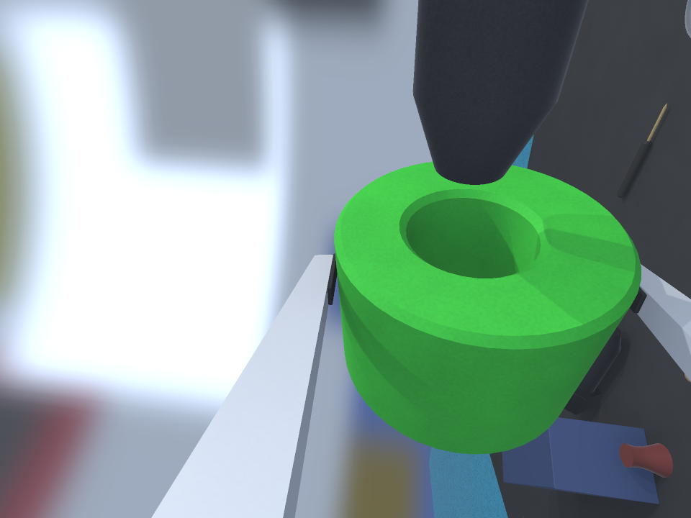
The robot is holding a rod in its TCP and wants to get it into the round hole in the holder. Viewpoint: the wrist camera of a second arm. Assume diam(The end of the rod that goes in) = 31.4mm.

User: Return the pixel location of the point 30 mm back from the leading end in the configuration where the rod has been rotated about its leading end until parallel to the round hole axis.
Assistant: (492, 36)
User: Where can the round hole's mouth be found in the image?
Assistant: (472, 227)
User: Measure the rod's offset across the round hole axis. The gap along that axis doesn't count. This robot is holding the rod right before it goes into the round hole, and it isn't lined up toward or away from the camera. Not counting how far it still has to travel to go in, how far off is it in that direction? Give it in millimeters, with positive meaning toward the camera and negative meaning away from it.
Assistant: -5 mm
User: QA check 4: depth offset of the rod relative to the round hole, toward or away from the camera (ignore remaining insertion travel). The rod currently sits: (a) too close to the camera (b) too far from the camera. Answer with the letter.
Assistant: b
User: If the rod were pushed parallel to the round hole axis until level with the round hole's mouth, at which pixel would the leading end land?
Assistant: (460, 216)
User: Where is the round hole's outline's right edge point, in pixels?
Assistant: (542, 238)
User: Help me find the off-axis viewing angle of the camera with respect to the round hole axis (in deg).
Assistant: 53.8°
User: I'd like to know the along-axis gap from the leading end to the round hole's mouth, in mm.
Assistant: 16 mm
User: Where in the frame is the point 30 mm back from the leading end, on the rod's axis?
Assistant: (492, 36)
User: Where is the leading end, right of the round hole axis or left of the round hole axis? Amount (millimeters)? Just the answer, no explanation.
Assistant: Left, 4 mm
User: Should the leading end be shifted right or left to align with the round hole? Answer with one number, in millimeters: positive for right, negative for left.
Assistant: 4
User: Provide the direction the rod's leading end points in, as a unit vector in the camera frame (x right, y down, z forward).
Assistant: [0.05, 0.74, 0.67]
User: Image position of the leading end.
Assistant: (469, 166)
